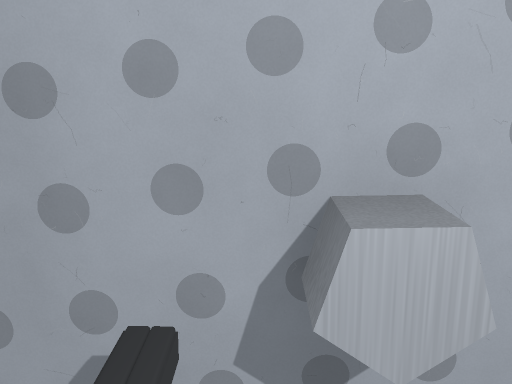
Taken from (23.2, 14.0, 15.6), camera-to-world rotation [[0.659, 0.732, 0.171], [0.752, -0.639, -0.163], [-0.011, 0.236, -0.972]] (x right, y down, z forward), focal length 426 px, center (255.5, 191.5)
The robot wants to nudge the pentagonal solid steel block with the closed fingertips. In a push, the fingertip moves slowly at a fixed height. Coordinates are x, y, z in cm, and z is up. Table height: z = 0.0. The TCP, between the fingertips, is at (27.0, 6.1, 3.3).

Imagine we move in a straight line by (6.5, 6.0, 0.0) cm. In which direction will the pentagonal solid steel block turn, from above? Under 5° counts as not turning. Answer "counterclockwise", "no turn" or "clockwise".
counterclockwise
